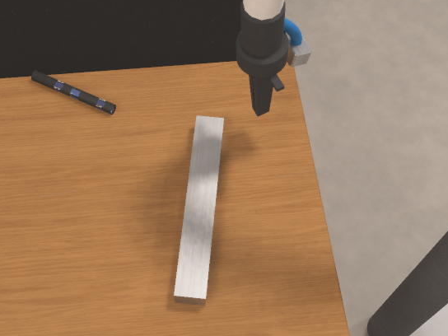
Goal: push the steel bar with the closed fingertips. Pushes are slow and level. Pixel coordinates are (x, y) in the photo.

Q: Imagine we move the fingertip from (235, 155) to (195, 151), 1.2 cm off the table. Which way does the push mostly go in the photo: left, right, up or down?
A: left

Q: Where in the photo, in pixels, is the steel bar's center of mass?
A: (200, 205)

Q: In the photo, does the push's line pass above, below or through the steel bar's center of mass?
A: Above it

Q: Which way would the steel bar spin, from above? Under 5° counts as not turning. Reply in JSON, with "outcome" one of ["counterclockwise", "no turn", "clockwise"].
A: {"outcome": "counterclockwise"}
